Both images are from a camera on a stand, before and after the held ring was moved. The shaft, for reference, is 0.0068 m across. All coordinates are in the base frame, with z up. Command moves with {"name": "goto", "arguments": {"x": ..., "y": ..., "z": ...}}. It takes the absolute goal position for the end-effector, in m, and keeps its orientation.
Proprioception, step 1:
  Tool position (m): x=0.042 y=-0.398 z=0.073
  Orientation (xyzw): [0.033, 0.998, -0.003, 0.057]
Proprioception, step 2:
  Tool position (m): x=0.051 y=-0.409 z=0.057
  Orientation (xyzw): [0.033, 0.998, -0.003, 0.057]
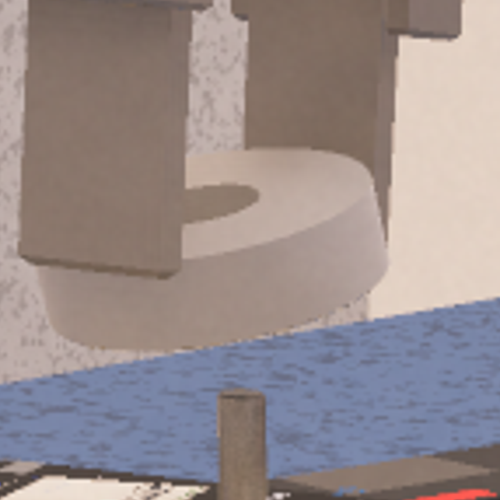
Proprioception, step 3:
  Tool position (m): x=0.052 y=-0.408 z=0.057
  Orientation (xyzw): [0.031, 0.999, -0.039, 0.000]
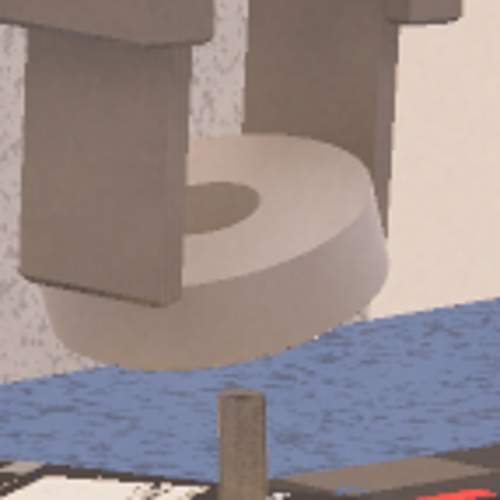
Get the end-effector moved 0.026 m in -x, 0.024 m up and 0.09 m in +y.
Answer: {"name": "goto", "arguments": {"x": 0.026, "y": -0.318, "z": 0.081}}
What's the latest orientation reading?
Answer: [0.031, 0.999, -0.039, 0.000]
